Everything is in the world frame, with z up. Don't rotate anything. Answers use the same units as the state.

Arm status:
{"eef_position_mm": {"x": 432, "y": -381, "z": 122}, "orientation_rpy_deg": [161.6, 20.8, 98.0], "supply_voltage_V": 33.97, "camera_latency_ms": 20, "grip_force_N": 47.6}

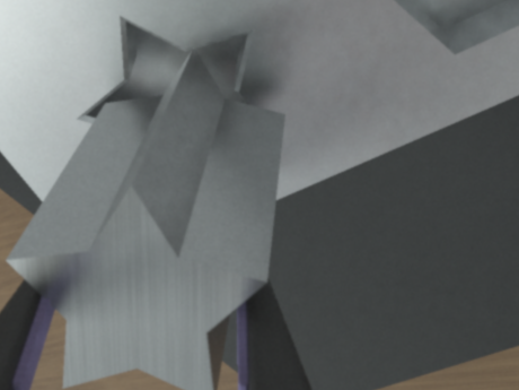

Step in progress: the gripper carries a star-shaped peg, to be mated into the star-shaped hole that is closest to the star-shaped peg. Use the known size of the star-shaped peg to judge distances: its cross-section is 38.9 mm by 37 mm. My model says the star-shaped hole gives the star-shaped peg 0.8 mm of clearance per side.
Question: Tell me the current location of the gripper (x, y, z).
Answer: {"x": 432, "y": -381, "z": 122}
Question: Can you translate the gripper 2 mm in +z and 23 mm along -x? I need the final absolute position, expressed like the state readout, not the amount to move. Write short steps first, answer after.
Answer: Now at {"x": 432, "y": -381, "z": 122}
Move by {"x": -23, "y": 0, "z": 2}
x: 432 - 23 = 409
y: -381 + 0 = -381
z: 122 + 2 = 124
Answer: {"x": 409, "y": -381, "z": 124}
